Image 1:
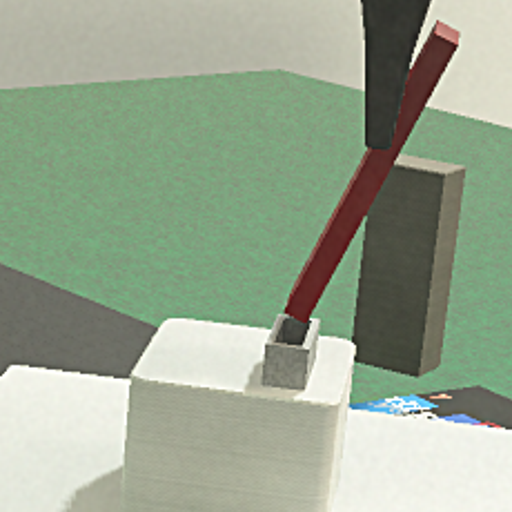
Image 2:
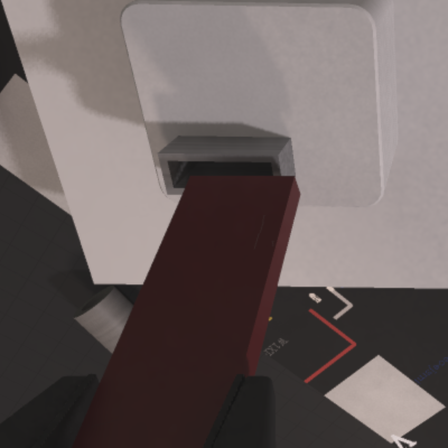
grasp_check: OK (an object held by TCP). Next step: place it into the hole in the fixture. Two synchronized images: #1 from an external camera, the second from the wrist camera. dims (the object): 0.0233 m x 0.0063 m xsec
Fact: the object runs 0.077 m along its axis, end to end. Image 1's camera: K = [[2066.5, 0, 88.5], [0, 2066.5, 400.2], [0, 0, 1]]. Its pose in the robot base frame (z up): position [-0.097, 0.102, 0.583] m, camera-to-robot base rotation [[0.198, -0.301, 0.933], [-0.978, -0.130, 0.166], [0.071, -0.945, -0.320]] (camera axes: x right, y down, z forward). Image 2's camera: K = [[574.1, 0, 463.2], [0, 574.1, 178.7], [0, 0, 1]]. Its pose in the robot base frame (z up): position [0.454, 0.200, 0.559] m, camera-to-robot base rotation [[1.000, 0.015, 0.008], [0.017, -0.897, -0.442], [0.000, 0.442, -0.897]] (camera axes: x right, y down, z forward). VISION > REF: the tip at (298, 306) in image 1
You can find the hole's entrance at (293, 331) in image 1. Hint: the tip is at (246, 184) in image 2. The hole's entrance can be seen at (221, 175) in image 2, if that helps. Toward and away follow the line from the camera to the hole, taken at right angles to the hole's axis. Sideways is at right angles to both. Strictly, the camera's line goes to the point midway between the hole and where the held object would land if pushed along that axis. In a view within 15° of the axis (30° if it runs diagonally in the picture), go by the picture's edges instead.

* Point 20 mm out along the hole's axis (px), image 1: (301, 253)
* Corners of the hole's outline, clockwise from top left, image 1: (284, 316), (312, 320), (302, 346), (273, 342)
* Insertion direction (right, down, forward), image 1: [-0.07, 0.94, 0.32]
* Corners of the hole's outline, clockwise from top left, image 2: (167, 160), (271, 162), (275, 189), (173, 187)
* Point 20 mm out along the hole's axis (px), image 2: (184, 218)
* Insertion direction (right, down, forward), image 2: [0.00, -0.44, 0.90]
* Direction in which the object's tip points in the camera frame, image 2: [0.00, -0.74, 0.67]
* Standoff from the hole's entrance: 4.5 mm
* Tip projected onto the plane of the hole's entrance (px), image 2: (253, 175)
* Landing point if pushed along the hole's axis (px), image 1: (296, 323)

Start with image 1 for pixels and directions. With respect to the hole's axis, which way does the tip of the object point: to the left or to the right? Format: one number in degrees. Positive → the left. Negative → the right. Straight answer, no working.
+21

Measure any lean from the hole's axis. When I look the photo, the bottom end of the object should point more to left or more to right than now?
right

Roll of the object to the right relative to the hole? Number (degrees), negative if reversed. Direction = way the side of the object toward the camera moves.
+1

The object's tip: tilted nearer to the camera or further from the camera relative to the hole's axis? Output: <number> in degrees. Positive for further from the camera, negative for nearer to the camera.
+1

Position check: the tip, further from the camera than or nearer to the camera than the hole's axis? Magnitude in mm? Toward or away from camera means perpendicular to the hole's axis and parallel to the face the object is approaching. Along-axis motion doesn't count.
Further, 7.3 mm

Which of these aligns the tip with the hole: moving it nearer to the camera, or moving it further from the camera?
Nearer

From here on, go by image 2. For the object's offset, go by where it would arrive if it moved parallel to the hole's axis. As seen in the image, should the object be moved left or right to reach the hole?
Left

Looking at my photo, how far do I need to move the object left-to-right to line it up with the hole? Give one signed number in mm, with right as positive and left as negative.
-5.5 mm
